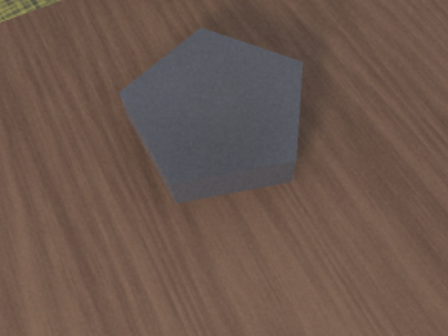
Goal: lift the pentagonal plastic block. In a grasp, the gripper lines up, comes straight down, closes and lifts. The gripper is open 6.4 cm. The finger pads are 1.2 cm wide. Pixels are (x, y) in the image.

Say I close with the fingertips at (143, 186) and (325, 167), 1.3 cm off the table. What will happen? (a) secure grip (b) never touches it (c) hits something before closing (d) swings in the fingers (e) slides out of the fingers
a
